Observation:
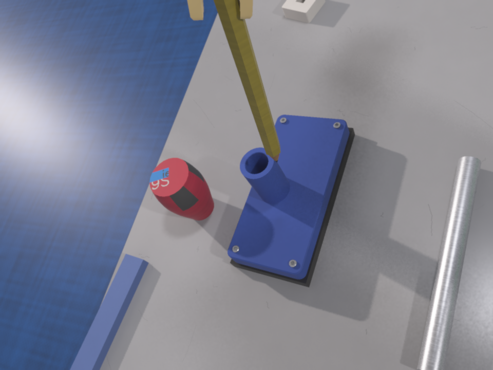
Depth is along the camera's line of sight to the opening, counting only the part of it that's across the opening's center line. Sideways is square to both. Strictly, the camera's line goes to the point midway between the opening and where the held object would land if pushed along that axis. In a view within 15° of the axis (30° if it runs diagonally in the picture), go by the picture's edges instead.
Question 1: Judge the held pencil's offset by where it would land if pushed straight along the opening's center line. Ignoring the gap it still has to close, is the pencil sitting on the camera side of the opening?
Yes
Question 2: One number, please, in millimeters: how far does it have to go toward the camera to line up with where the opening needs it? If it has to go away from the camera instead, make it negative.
-18.0 mm
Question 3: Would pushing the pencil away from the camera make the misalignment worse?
No
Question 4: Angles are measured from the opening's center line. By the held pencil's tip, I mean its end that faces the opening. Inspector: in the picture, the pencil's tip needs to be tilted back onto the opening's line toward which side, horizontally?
Right
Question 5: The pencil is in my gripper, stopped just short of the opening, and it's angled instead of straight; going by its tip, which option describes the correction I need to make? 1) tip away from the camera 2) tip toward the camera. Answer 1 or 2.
2
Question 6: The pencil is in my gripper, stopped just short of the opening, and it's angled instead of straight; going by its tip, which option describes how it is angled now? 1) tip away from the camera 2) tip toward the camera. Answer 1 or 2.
1
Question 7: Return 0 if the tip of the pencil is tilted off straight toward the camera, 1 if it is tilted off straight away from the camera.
1
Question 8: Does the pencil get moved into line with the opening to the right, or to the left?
left
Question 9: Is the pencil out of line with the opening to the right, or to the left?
right
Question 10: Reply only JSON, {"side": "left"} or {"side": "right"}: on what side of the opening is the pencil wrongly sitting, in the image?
{"side": "right"}
